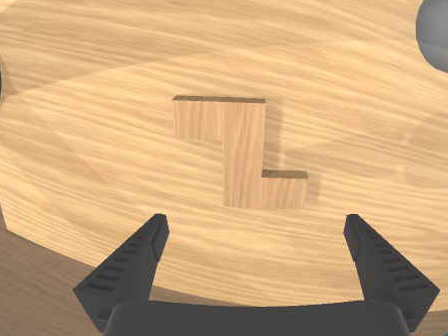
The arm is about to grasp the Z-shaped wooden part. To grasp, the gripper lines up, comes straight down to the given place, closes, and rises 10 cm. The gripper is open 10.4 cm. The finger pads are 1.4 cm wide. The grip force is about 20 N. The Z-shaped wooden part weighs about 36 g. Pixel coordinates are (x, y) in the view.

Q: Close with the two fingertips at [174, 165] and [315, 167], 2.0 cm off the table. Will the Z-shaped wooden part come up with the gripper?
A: No.
